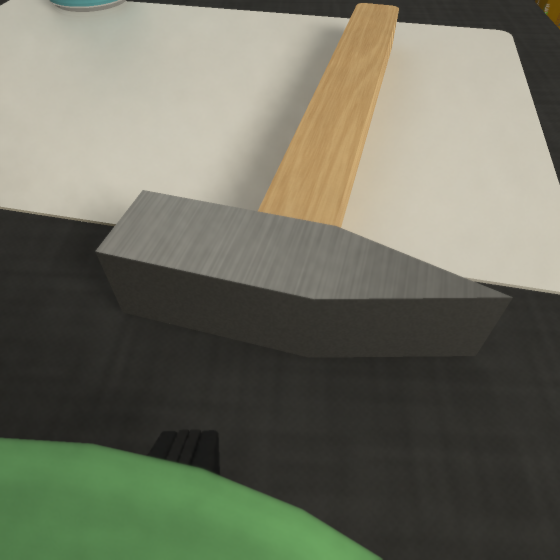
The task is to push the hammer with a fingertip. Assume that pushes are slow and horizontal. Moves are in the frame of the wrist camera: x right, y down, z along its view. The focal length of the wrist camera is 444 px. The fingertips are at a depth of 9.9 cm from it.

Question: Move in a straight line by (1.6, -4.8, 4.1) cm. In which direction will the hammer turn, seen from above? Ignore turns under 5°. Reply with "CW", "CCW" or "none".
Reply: none
